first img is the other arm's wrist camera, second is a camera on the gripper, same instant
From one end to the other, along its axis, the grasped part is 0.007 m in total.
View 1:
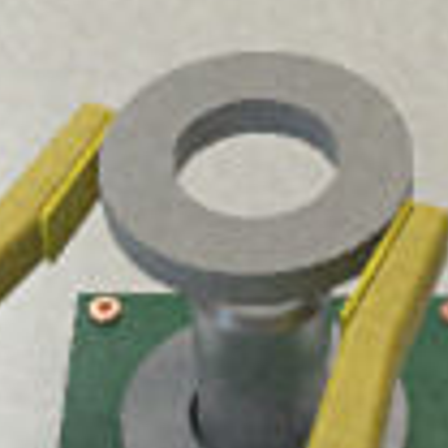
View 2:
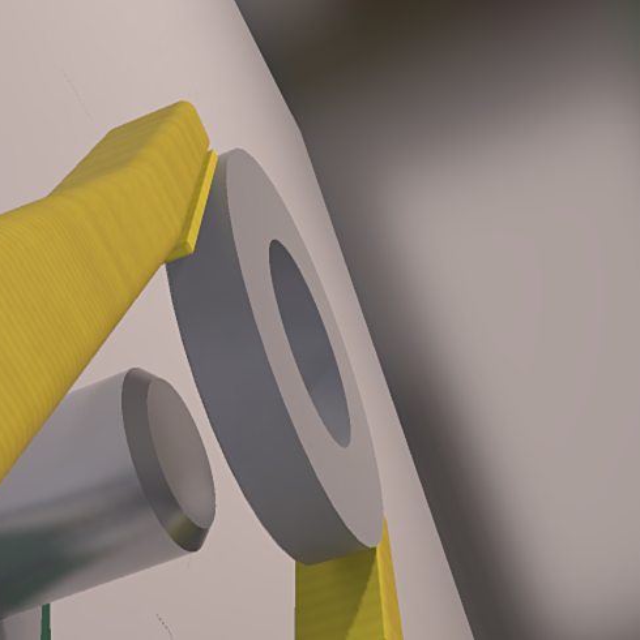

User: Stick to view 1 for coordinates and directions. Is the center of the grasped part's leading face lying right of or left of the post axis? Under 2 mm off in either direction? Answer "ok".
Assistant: ok

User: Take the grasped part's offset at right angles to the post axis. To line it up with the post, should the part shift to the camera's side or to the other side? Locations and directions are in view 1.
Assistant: the camera's side

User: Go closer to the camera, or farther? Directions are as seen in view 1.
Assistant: Closer.

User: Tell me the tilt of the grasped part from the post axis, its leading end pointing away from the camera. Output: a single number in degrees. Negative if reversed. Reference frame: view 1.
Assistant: 2.6

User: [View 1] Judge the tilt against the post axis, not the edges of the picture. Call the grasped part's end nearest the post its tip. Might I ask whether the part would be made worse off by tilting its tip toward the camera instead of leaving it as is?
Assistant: No
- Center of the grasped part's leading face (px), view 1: [257, 190]
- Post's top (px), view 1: [260, 275]
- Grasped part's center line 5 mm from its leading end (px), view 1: [256, 167]
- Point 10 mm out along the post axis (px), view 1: [259, 228]
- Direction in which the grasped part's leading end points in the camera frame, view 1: [0.04, 0.66, 0.75]
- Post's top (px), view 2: [183, 451]
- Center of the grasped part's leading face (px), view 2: [252, 362]
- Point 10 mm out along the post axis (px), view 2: [264, 421]
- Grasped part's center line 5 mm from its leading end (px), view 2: [292, 348]
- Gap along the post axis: 10.2 mm
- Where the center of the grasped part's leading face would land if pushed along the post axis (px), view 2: [173, 392]
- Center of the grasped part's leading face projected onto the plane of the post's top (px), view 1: [258, 238]
